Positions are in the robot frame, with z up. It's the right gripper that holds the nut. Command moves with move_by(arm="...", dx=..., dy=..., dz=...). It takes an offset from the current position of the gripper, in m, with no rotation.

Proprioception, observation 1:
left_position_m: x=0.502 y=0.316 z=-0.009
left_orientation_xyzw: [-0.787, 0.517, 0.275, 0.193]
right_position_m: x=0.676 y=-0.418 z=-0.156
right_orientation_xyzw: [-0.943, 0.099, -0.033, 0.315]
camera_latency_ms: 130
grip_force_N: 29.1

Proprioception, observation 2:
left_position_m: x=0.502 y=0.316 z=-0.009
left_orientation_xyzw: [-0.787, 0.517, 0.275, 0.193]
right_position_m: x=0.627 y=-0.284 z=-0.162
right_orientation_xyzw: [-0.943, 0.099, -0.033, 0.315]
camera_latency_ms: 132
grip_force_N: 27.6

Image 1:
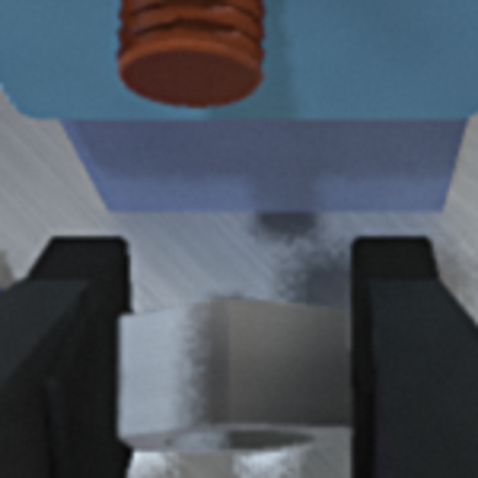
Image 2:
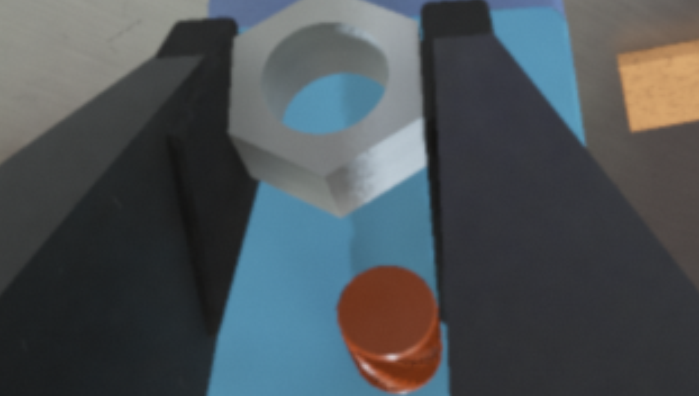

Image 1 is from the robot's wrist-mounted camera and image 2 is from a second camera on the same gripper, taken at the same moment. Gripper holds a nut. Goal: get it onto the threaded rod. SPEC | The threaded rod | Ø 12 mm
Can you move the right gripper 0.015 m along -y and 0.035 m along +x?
move_by(arm="right", dx=0.035, dy=-0.015, dz=0.000)
